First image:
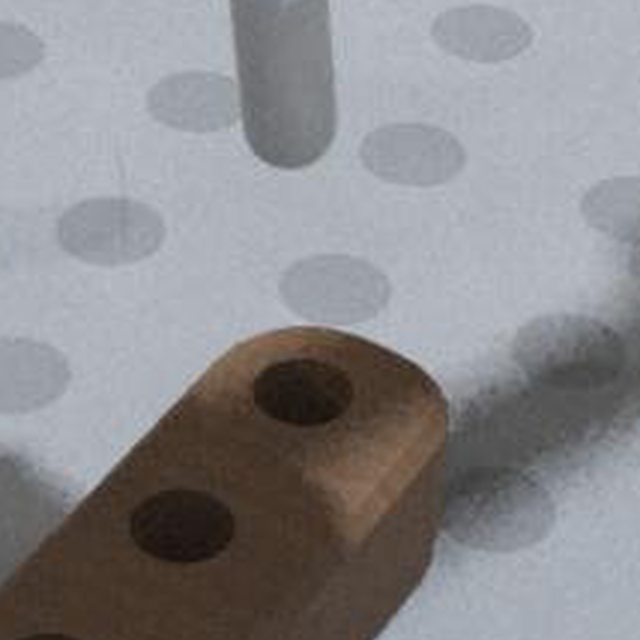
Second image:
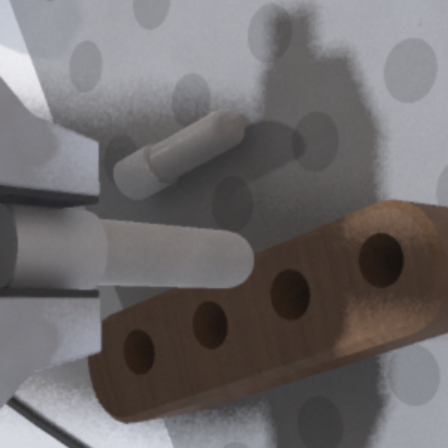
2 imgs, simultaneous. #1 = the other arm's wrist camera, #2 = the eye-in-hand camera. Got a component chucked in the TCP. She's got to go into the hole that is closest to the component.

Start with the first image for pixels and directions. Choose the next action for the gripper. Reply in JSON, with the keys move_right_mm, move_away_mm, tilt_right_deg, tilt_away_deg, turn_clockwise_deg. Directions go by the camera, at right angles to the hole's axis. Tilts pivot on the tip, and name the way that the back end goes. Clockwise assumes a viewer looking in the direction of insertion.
{"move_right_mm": 2.1, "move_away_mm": 2.8, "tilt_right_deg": 6, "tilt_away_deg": 3, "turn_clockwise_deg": 0}
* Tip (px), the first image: (293, 158)
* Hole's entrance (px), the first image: (302, 391)
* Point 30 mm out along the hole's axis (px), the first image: (316, 151)
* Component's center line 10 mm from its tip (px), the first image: (285, 71)
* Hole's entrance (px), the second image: (380, 260)
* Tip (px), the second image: (246, 260)
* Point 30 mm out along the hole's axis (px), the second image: (268, 257)
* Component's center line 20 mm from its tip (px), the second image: (130, 254)
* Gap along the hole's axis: 31 mm
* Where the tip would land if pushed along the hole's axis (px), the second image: (365, 263)
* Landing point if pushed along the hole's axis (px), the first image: (280, 409)
